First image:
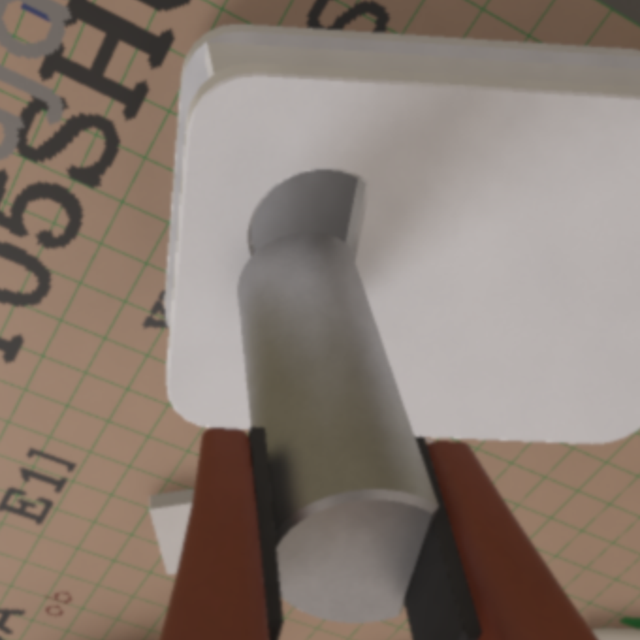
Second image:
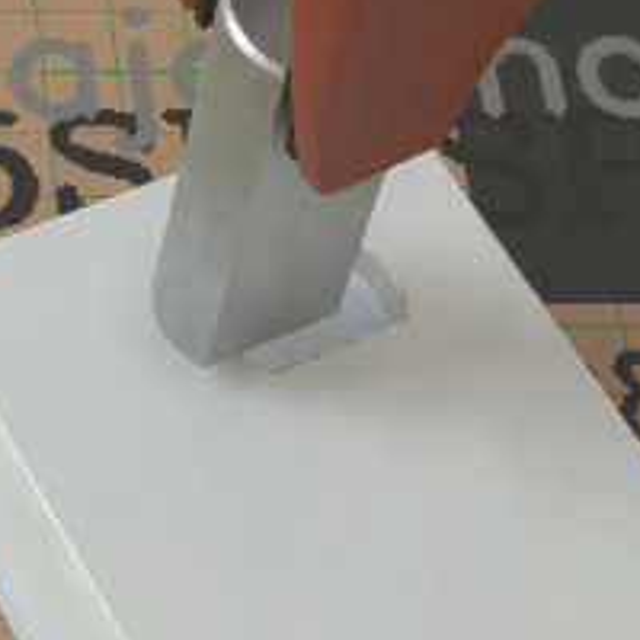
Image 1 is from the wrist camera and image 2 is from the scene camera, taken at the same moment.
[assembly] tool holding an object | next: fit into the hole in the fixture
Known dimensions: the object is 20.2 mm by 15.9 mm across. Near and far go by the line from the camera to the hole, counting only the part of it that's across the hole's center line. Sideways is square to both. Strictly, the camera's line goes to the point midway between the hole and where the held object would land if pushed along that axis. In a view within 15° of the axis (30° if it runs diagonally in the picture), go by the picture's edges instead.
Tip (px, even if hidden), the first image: (302, 287)
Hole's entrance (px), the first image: (318, 233)
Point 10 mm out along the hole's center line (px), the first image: (330, 265)
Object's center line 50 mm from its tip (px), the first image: (359, 541)
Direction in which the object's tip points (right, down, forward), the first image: [0.01, -0.54, 0.84]
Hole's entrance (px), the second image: (310, 301)
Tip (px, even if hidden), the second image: (243, 303)
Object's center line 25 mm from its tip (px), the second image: (281, 172)
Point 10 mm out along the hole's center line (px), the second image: (331, 252)
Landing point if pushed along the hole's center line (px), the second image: (239, 315)
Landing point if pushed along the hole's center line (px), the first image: (299, 279)

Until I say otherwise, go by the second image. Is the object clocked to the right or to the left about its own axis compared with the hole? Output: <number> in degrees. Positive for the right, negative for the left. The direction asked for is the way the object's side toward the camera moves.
0

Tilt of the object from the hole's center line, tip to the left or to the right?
Right

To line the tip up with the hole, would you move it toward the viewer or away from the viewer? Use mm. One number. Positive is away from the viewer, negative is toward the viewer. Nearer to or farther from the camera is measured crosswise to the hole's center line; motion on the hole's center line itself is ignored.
5.0

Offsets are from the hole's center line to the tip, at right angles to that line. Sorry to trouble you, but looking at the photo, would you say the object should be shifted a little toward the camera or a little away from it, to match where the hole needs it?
away

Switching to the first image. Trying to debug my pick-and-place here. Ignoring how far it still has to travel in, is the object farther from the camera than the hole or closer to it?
Farther

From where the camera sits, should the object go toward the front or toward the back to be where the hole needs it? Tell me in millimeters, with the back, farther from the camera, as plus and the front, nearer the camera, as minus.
-6.7 mm
